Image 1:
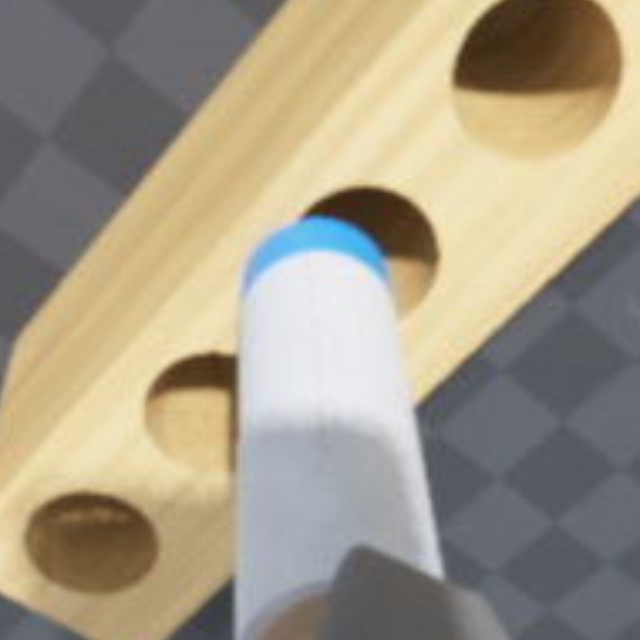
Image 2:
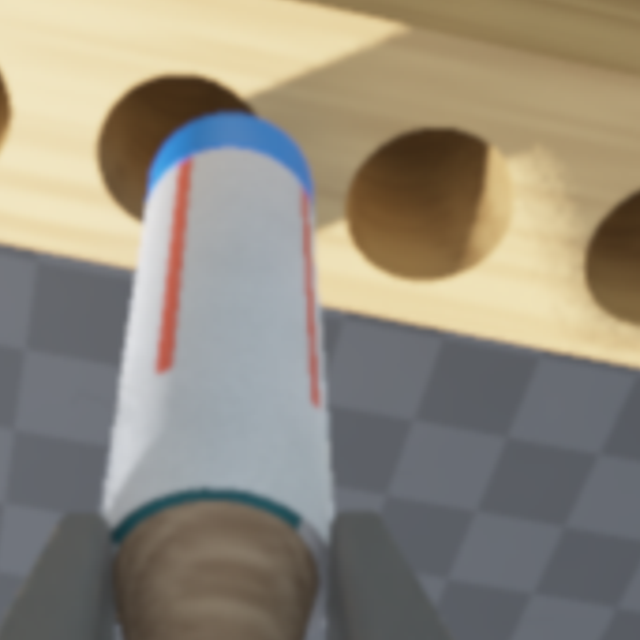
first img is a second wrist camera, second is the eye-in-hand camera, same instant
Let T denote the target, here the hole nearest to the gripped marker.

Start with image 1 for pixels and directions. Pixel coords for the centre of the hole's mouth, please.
(361, 261)
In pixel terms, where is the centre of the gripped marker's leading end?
(314, 286)
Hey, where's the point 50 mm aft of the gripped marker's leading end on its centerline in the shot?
(334, 528)
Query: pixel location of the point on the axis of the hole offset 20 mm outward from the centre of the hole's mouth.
(374, 342)
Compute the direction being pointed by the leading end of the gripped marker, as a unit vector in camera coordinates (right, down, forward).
[-0.05, -0.66, 0.75]
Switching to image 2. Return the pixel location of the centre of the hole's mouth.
(181, 157)
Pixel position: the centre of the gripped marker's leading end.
(231, 187)
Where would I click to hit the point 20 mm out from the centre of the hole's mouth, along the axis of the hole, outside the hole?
(174, 238)
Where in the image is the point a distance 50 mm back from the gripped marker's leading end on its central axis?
(220, 441)
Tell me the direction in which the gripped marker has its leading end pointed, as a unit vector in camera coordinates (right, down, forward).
[0.03, -0.63, 0.78]
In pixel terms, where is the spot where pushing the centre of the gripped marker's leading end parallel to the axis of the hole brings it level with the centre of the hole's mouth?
(231, 186)
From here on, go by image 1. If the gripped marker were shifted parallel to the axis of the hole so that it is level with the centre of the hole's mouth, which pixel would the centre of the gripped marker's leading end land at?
(314, 285)
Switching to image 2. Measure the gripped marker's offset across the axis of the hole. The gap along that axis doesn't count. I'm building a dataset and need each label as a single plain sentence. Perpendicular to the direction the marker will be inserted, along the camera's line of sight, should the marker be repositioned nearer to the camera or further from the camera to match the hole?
It should be repositioned nearer to the camera.
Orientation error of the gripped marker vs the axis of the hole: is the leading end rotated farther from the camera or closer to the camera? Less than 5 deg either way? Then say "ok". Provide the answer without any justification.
ok
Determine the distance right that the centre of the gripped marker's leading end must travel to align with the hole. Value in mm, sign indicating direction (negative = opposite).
-5.9
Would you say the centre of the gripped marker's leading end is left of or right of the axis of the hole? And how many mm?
right, 5.9 mm
